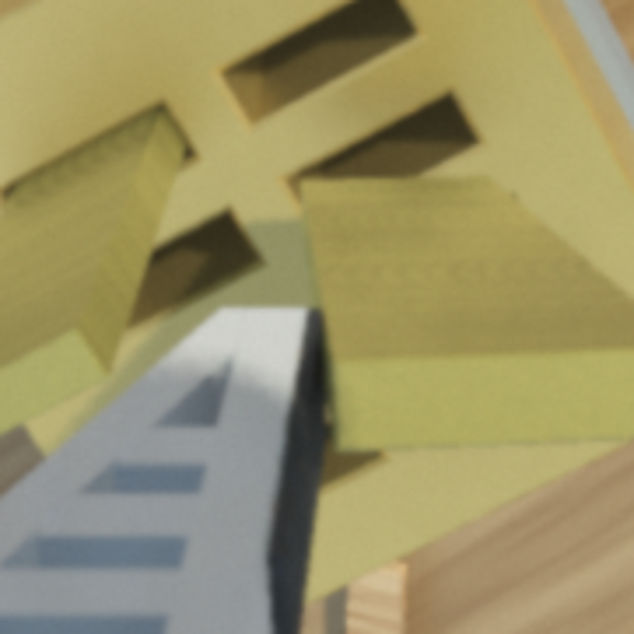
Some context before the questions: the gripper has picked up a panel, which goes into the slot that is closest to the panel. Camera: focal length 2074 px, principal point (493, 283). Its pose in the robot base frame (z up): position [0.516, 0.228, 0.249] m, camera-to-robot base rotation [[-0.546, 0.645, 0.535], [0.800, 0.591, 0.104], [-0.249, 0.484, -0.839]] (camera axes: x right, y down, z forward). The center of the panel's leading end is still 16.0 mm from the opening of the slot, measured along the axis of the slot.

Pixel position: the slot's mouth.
(382, 163)
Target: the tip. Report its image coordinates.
(395, 202)
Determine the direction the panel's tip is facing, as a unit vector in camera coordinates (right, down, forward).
[-0.11, -0.14, 0.98]
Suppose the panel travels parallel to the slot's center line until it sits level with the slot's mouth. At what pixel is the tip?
(395, 151)
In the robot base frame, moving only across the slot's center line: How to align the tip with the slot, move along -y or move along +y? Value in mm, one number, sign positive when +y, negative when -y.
0
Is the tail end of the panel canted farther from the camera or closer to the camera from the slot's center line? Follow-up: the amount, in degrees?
Closer, 12.7°
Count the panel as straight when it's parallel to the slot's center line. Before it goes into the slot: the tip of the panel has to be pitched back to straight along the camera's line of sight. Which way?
Toward the lens
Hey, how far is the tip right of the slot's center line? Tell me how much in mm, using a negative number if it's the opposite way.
+1
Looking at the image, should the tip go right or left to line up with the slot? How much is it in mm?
Left, 1 mm
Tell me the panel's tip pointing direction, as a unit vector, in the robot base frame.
[0.49, -0.07, -0.87]
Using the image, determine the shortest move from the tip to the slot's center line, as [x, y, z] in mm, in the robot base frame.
[1.7, -0.3, 0.6]
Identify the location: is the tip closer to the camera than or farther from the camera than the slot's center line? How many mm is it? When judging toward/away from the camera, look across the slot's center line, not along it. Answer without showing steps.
Closer, 1 mm
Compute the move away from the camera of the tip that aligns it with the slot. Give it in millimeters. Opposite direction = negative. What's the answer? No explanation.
+1
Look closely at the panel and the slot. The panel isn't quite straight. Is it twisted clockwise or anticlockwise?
clockwise
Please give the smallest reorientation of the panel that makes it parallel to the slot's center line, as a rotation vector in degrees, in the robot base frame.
[-4, 12, -3]
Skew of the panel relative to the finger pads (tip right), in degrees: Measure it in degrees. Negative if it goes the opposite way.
-6.2
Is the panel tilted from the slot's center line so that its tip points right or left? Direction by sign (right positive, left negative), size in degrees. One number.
-3.5
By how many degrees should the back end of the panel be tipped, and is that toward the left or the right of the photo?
3.5°, toward the left.
